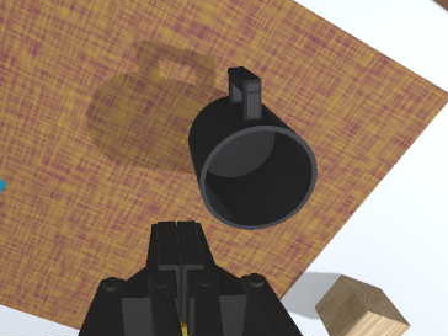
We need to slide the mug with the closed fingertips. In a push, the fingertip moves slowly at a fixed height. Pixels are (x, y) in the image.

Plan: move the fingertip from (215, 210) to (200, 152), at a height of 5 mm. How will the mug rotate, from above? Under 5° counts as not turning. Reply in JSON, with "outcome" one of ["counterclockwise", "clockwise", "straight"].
{"outcome": "clockwise"}
